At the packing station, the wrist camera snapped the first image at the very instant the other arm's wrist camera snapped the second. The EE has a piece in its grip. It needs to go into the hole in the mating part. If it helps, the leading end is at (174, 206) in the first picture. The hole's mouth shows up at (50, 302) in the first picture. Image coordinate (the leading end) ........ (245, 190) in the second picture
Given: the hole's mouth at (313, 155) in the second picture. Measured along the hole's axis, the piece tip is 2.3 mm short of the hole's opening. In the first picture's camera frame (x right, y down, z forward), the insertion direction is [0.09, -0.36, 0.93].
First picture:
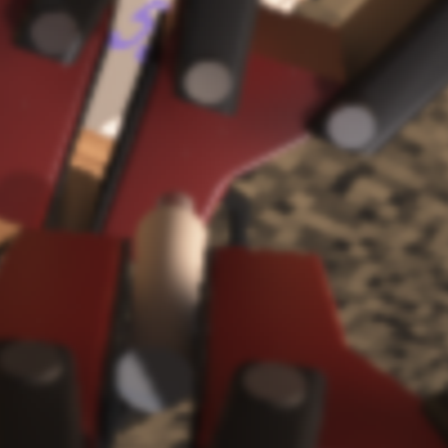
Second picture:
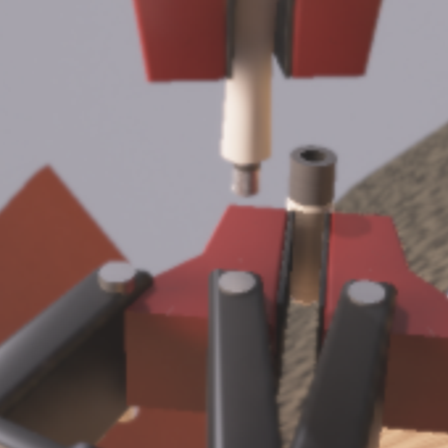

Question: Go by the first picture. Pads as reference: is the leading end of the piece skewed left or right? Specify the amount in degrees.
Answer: 0°

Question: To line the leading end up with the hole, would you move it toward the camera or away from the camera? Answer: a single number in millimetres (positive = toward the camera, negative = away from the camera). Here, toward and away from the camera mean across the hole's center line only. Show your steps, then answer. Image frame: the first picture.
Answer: The first picture: leading end at (174, 206), hole at (50, 302)
The second picture: leading end at (245, 190), hole at (313, 155)
Let g be the gap along the axis, d the offset away from the first picture's camera, and s the offset to the right in the first picture
s ≈ 10.6 mm
In the first picture it looks -11.5 mm out along the axis: 0.55 g + 0.83 d - 0.05 s = -11.5
In the second picture it looks -5.1 mm out along the axis: 0.89 g + 0.44 d - 0.06 s = -5.1
Solving: g = 2.3 mm, d = -14.7 mm
Answer: -14.7

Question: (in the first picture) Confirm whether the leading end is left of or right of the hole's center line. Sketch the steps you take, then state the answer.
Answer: Leading end at (174, 206), hole at (50, 302)
Gap along the axis ≈ 2.3 mm
Pushed straight in, it lands at (175, 194)
Its miss has a component of 105.6 px right
Scale that way ≈ 9.93 px/mm
Offset = 105.6 / 9.93 = 10.6 mm
Answer: right
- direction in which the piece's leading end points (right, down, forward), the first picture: [0.09, -0.36, 0.93]
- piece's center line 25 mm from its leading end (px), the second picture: (251, 9)
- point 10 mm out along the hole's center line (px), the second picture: (317, 93)
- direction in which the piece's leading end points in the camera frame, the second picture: [-0.04, 0.93, 0.36]
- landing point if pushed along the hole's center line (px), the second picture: (245, 206)

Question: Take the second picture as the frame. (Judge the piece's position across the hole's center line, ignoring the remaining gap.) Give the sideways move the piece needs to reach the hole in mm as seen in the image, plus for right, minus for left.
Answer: +9.1 mm

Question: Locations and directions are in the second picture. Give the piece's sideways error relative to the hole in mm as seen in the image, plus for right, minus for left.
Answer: -9.1 mm
